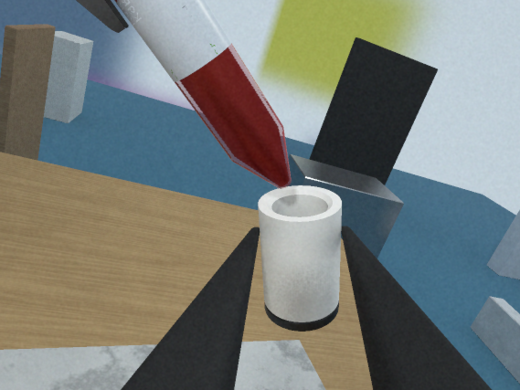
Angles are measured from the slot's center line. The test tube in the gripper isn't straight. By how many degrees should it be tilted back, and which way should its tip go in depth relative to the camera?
8°, tip toward the camera
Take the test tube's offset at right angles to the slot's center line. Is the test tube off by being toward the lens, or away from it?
Toward the lens, 10.3 mm.
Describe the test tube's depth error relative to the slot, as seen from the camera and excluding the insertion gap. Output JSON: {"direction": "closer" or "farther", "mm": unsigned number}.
{"direction": "closer", "mm": 10.3}
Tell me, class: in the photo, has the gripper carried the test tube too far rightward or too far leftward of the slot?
It has carried it too far leftward.
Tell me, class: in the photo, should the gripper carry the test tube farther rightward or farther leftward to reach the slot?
It should carry it farther rightward.
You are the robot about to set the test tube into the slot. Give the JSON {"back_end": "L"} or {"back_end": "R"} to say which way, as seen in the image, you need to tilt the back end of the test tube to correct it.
{"back_end": "R"}
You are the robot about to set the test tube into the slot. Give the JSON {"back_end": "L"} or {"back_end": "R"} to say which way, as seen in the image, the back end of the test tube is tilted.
{"back_end": "L"}
